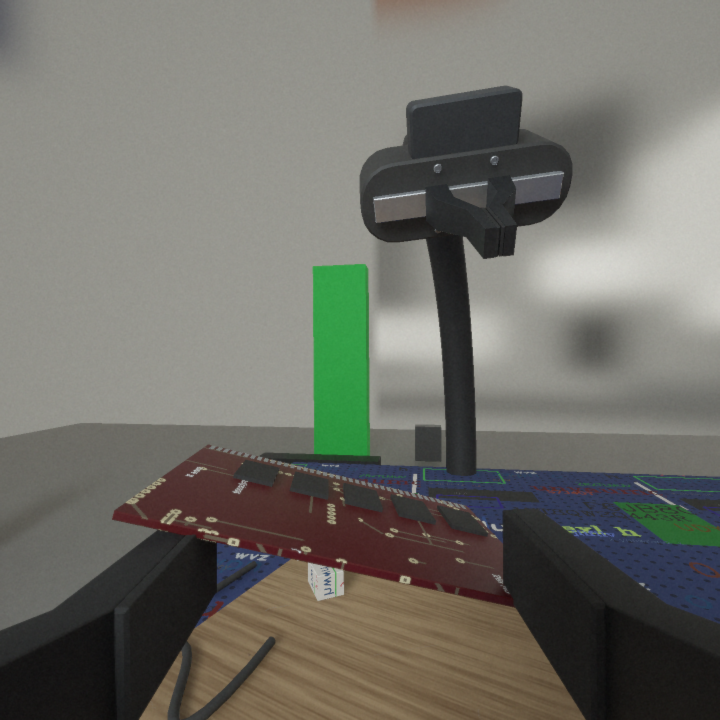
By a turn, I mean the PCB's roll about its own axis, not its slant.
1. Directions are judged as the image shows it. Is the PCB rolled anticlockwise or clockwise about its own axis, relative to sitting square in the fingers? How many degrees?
Clockwise, 15°

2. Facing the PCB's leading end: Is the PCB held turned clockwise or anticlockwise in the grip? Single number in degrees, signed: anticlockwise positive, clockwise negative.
+15

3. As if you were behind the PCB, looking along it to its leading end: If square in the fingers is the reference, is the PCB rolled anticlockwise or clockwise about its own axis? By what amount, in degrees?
Clockwise, 15°

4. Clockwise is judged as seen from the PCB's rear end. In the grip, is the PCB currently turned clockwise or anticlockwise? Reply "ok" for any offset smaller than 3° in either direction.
Clockwise
